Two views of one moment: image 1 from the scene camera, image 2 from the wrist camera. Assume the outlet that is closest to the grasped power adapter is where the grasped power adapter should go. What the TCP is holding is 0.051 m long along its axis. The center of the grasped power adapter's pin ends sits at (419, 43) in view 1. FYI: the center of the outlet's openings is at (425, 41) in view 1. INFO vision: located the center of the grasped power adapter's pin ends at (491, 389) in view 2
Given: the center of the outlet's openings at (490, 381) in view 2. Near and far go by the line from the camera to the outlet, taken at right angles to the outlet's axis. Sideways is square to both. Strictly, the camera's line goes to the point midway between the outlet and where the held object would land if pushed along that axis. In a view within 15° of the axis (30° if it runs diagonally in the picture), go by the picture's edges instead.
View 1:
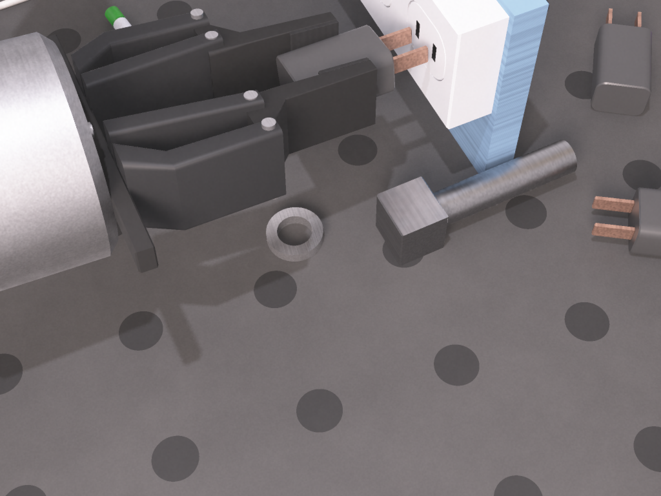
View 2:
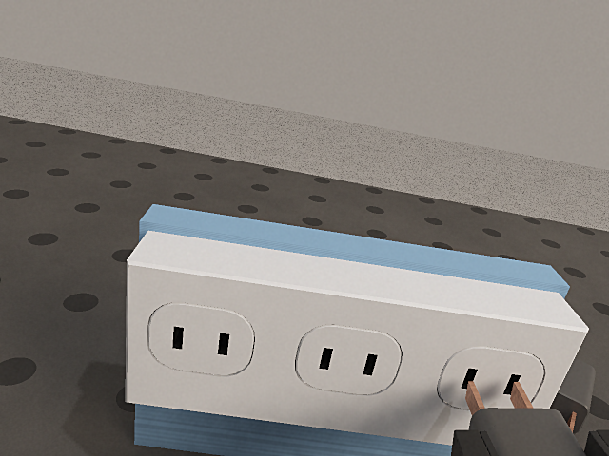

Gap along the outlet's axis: 0.0024 m
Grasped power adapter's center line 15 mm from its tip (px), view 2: (511, 431)
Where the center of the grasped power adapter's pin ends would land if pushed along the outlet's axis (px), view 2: (488, 383)
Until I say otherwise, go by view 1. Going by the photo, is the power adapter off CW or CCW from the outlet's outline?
It's off 9° CCW.
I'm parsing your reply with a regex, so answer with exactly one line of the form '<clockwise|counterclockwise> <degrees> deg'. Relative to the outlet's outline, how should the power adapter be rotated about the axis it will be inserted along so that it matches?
clockwise 9 deg
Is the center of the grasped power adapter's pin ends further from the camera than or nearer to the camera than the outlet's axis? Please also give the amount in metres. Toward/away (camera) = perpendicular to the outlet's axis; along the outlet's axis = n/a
0.0007 m further
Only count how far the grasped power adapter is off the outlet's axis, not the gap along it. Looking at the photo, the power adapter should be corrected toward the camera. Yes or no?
Yes
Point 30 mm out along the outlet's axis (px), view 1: (350, 67)
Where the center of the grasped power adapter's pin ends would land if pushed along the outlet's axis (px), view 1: (425, 41)
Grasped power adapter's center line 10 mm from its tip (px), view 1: (394, 52)
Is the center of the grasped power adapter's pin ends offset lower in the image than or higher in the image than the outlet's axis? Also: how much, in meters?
0.0002 m lower
